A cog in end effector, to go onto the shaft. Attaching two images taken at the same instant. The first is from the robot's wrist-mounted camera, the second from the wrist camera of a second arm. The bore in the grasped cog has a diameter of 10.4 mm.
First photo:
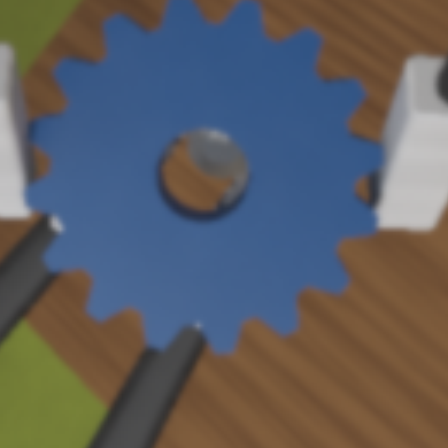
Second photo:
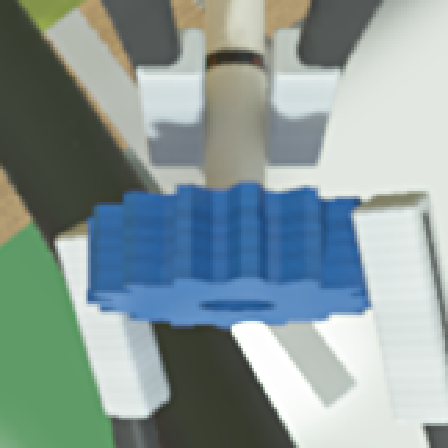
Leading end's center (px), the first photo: (205, 167)
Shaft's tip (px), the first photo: (222, 143)
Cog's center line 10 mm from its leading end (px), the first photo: (203, 174)
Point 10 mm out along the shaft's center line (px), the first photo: (220, 149)
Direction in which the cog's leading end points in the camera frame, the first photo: [0.09, -0.23, 0.97]
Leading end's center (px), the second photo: (236, 221)
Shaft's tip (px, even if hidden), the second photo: (235, 221)
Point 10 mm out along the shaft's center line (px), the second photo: (236, 291)
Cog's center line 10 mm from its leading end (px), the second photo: (236, 293)
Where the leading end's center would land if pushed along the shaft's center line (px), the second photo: (236, 215)
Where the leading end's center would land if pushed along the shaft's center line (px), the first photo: (206, 166)
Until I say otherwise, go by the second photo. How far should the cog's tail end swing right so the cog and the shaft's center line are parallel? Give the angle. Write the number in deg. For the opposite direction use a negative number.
0.3
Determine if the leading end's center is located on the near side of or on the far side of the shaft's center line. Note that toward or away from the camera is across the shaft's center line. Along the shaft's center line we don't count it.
Near side
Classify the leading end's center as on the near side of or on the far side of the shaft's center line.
Near side
